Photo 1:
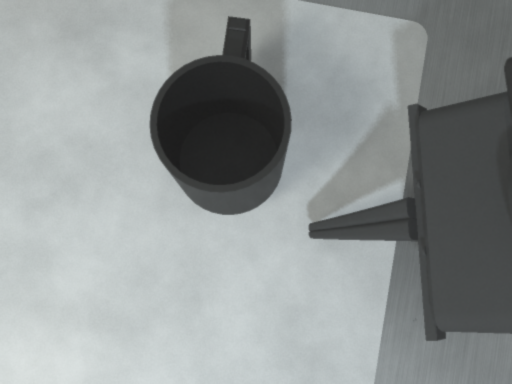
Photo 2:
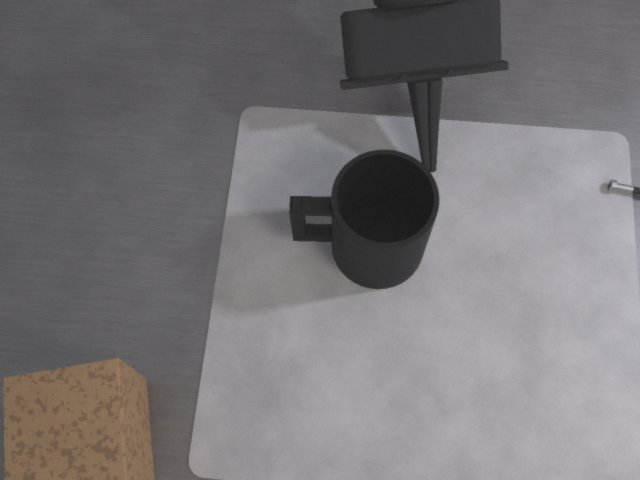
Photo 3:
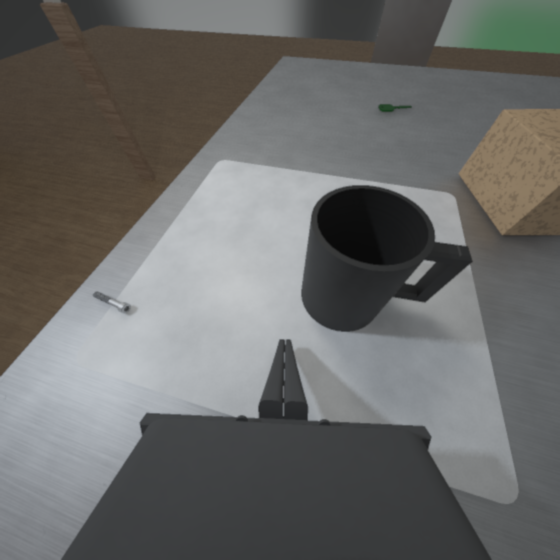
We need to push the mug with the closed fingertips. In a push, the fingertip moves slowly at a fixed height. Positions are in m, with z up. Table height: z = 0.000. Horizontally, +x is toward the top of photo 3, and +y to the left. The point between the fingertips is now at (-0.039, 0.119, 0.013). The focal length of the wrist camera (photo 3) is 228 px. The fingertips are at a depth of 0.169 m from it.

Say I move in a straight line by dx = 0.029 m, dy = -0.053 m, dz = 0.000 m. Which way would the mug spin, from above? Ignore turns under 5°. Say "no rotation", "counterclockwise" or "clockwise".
counterclockwise

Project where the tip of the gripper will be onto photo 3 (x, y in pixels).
(351, 307)
